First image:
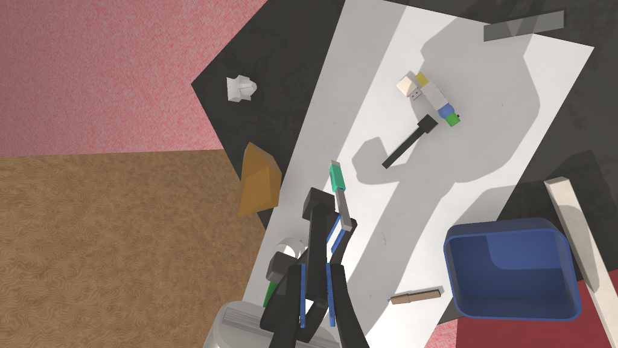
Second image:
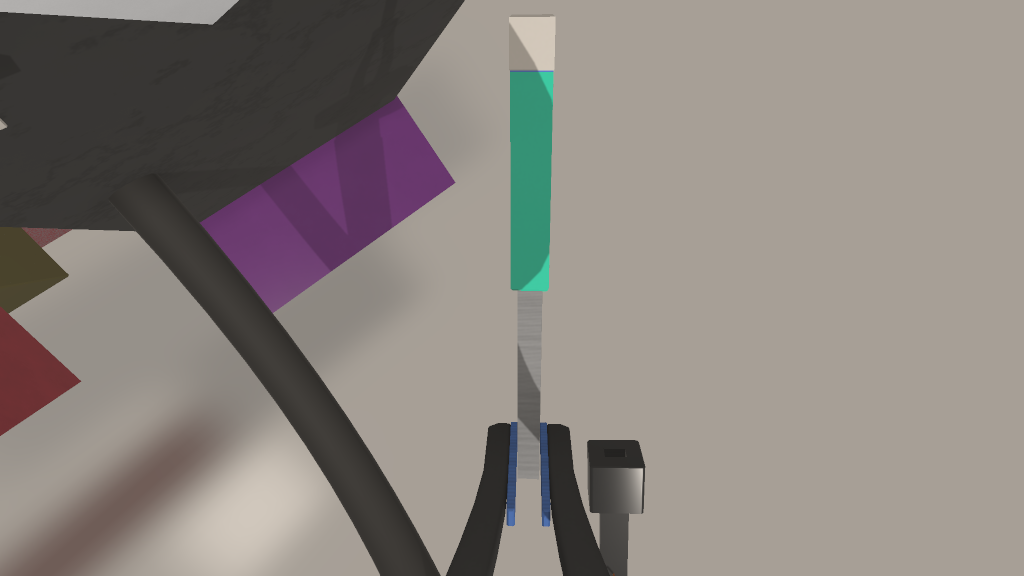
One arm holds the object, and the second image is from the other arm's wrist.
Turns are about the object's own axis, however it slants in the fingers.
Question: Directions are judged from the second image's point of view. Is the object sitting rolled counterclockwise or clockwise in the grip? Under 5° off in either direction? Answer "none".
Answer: counterclockwise
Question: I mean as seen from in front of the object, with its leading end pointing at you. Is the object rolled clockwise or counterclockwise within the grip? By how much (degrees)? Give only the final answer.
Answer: counterclockwise, 23.7°
